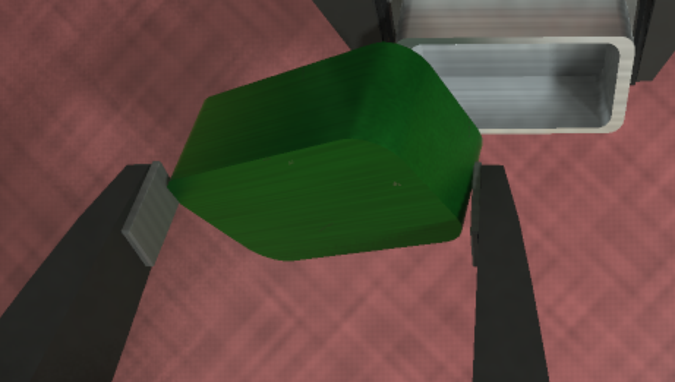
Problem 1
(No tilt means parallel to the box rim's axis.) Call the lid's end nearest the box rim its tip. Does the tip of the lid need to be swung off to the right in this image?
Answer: No.
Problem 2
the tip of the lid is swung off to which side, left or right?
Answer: right
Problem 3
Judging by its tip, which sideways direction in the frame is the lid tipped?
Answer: Right
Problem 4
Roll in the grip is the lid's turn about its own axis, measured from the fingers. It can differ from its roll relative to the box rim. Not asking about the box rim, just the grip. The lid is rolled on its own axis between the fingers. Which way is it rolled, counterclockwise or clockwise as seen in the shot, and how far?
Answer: Counterclockwise, 28°
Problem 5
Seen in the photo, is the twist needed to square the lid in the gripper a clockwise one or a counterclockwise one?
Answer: It's a clockwise twist.
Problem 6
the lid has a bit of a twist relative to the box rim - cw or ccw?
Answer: ccw
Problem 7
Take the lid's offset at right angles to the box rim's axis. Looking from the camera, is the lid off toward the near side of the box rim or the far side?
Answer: Far side
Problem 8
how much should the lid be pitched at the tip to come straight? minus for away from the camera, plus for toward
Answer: -14°
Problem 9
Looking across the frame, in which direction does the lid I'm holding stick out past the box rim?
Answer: To the left.
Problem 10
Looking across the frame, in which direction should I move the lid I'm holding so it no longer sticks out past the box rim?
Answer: To the right.
